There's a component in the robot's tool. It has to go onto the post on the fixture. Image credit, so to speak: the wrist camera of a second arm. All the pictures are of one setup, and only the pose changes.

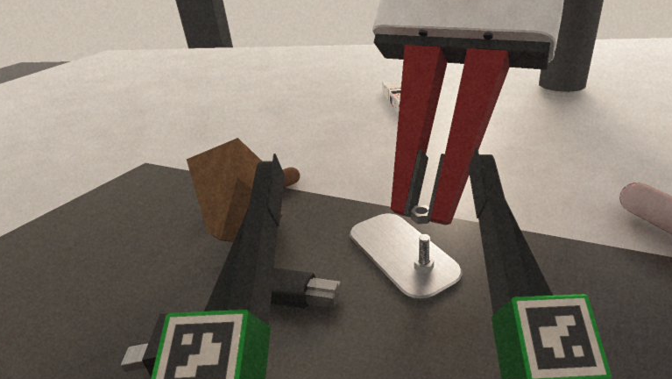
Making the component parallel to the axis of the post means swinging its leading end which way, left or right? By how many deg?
0°
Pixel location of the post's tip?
(424, 237)
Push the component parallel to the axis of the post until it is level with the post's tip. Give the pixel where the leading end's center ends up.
(421, 237)

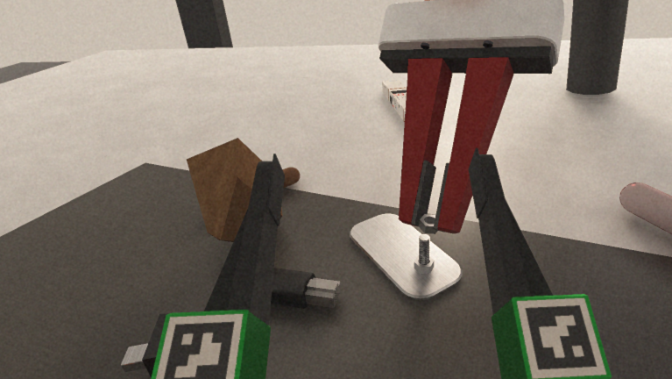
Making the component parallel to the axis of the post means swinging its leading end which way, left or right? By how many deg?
right, 7°
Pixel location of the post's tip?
(424, 237)
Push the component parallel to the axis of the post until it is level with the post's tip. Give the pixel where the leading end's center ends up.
(428, 238)

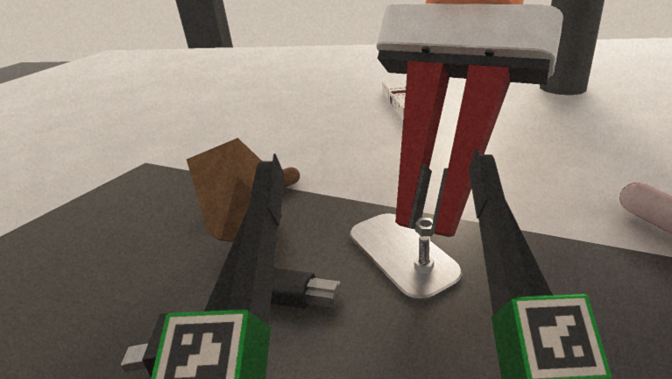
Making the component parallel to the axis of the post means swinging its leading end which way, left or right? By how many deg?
right, 2°
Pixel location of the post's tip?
(424, 237)
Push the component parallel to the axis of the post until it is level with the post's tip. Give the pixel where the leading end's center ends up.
(425, 235)

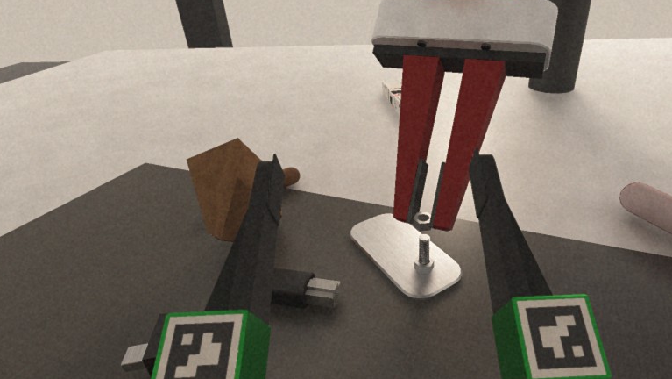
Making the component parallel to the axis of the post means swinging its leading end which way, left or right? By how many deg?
0°
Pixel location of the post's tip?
(424, 237)
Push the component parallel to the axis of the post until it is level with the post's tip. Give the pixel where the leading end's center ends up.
(423, 235)

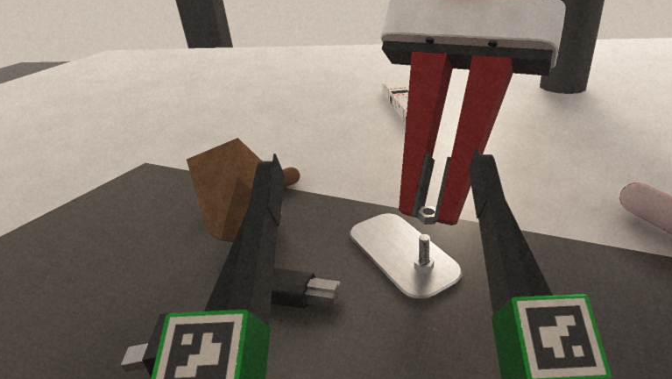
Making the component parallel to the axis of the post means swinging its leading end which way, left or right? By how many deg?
right, 2°
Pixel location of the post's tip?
(424, 237)
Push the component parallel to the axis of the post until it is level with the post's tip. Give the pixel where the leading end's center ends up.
(427, 230)

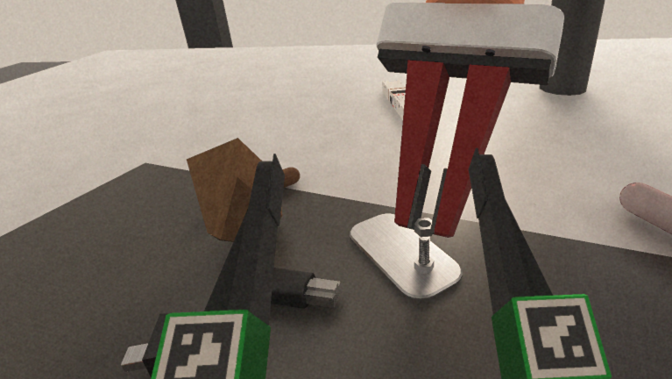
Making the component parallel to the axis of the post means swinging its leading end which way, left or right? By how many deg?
0°
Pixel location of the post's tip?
(424, 237)
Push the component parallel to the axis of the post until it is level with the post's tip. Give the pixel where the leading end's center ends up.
(424, 237)

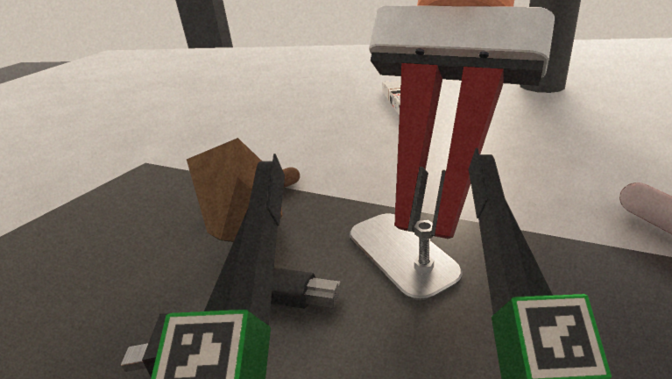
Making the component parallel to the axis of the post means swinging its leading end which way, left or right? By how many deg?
0°
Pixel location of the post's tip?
(424, 237)
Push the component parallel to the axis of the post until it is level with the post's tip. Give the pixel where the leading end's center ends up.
(424, 237)

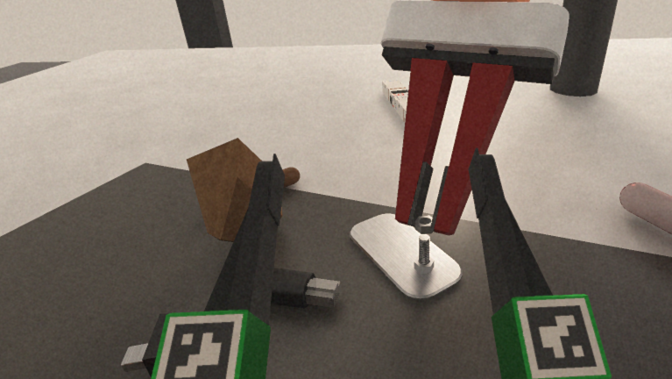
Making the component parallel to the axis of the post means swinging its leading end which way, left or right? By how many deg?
left, 3°
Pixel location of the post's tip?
(424, 237)
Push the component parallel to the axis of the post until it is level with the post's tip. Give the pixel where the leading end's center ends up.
(425, 235)
